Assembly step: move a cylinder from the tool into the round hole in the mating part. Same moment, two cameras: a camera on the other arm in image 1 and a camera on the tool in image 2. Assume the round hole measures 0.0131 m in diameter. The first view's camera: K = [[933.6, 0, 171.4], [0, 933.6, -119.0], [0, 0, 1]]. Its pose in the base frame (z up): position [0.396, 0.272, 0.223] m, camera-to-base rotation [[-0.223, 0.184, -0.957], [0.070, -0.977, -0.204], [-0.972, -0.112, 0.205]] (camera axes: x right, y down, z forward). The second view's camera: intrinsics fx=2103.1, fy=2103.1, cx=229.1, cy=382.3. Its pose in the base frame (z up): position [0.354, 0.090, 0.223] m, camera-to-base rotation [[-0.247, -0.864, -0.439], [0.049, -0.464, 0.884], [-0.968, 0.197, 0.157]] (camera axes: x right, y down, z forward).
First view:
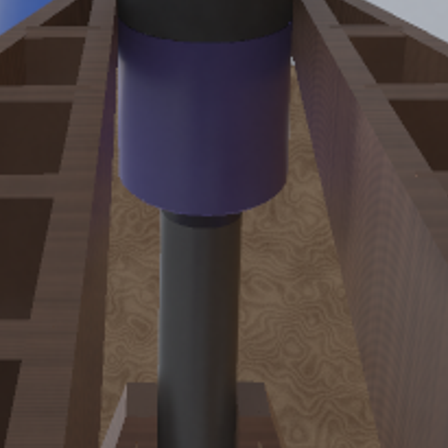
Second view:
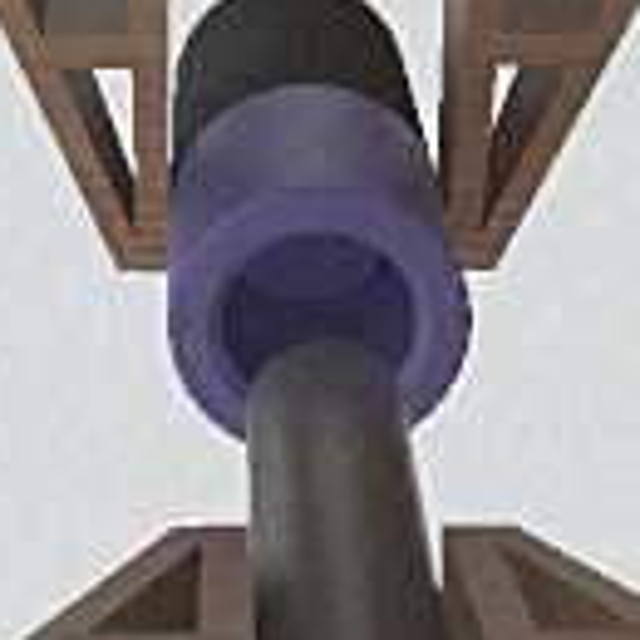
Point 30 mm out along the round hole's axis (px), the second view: (350, 569)
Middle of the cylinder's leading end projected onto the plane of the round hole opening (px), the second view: (320, 369)
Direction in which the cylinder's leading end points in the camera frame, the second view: [0.00, -0.40, 0.92]
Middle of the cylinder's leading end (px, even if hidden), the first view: (201, 198)
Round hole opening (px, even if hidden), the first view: (203, 172)
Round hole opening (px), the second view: (320, 329)
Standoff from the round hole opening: 5.1 mm
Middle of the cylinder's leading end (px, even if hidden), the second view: (325, 404)
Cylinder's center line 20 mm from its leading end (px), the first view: (198, 347)
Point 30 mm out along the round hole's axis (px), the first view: (200, 391)
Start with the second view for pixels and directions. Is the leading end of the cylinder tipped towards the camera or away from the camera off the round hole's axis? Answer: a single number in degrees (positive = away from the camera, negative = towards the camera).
3
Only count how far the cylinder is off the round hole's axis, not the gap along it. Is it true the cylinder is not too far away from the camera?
No
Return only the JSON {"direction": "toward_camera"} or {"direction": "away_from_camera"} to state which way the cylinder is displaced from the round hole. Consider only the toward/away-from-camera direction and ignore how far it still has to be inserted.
{"direction": "away_from_camera"}
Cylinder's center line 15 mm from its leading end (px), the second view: (335, 510)
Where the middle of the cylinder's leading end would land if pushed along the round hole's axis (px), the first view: (202, 160)
